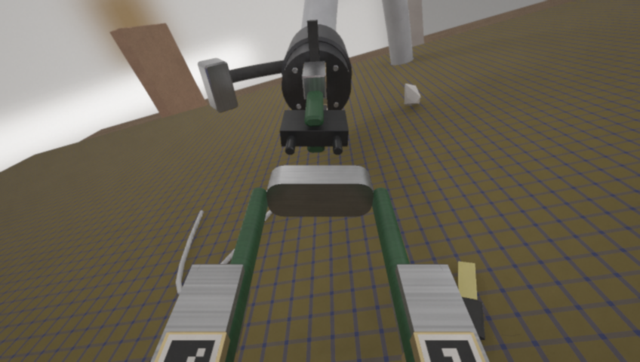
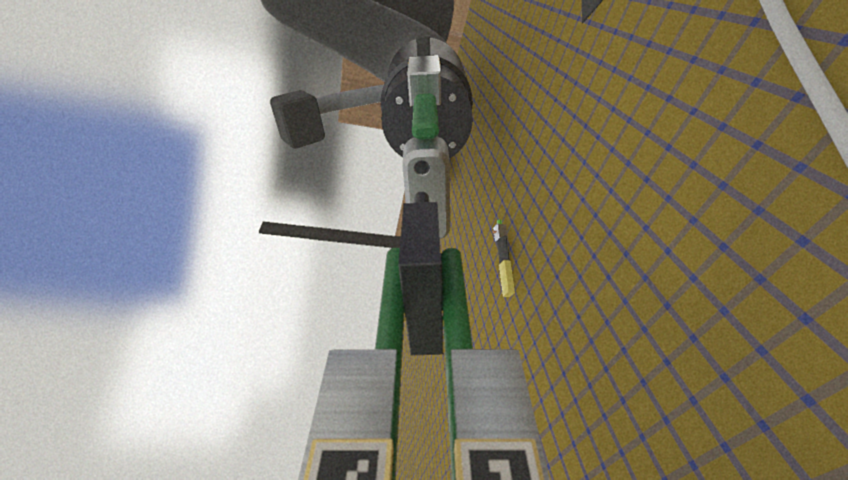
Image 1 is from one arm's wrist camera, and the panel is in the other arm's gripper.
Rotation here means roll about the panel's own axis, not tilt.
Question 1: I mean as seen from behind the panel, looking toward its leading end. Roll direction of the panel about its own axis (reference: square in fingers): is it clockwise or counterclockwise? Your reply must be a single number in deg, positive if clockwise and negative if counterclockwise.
-3
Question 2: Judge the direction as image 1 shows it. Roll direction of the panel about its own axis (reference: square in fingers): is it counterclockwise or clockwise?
clockwise
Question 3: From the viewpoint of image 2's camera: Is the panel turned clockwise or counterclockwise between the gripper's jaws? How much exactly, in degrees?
3 degrees counterclockwise
